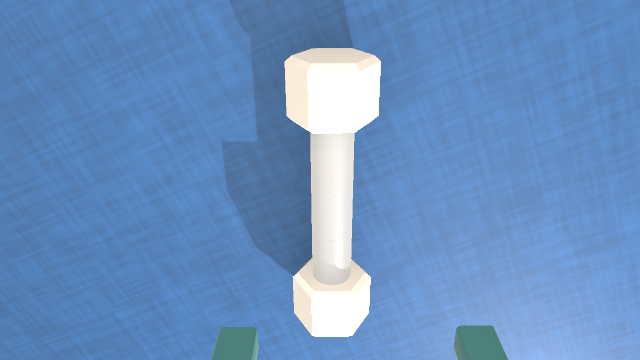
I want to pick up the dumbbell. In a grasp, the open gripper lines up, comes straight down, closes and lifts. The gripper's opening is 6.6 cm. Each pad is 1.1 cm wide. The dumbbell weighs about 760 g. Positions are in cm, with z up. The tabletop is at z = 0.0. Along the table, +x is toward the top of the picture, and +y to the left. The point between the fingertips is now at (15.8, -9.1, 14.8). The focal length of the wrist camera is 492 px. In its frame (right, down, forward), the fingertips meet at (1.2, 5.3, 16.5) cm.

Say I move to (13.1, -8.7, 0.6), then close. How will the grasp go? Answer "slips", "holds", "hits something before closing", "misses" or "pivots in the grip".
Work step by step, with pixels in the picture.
Open fingertips: (281, 204) and (388, 203)
Their height above the table: 0.6 cm
Way in: clear.
The fingers overlap it by 2.7 cm from their tips.
Width at the pads: 2.4 cm
Once gripped, the pads press on it head-on.
Weight: about 760 g
Center of mass: (332, 202), 0.9 cm horizontally from the middle of where it's gripped
The pads can hold that.
Answer: holds

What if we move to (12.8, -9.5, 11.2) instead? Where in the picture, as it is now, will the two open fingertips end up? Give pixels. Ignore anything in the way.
(281, 330) and (436, 329)

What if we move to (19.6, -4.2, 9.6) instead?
(146, 171) and (312, 170)

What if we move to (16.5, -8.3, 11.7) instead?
(246, 266) and (418, 265)
